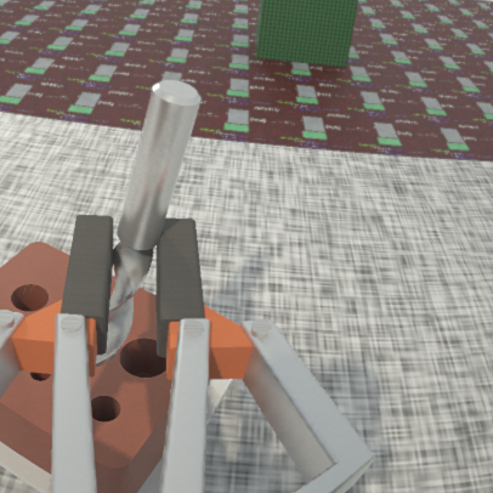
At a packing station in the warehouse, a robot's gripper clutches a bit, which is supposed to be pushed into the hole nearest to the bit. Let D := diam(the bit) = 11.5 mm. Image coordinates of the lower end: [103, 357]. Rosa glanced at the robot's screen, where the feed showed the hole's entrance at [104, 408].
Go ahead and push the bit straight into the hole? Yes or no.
No. Swing the bit's upper end 10° to the left, pivoting on its lower end. Shift the bit 4.7 mm nearer to the camera. Then guide it straight in.
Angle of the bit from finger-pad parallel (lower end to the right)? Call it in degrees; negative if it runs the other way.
-10
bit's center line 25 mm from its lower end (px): [116, 312]
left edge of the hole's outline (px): [87, 408]
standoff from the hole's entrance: 26.9 mm
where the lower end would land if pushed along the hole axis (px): [104, 398]
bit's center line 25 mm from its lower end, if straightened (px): [101, 310]
